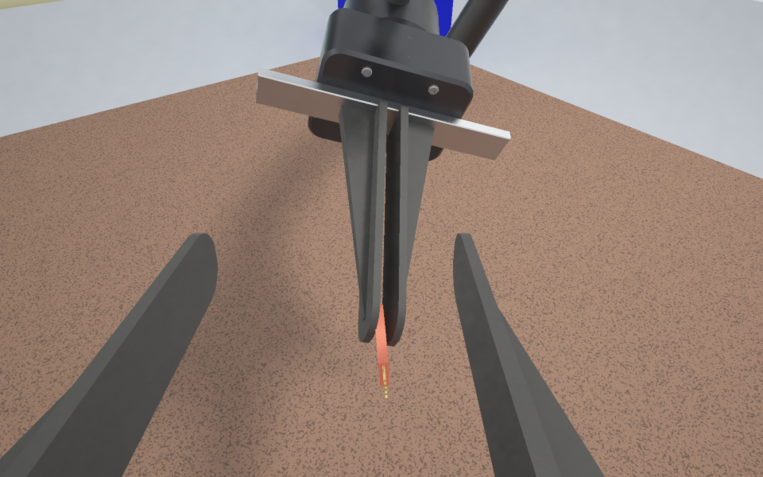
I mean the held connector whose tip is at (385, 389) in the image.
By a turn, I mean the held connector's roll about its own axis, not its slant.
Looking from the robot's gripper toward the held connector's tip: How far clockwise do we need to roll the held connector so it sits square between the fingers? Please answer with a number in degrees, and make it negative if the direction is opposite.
-19
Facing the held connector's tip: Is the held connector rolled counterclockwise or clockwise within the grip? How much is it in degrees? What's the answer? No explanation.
19° counterclockwise
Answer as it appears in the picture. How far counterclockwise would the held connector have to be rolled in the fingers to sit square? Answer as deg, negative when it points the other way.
-19
